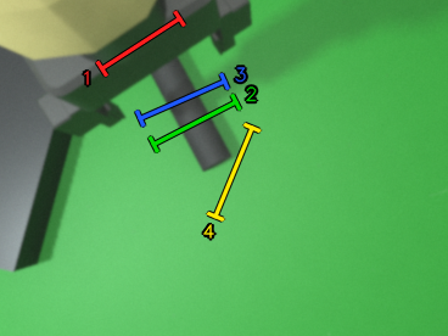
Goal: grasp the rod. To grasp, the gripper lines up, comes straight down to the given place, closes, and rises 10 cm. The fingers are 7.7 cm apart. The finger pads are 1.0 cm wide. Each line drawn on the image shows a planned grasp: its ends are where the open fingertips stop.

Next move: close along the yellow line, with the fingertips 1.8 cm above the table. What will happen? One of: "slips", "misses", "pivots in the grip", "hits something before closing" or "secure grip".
misses
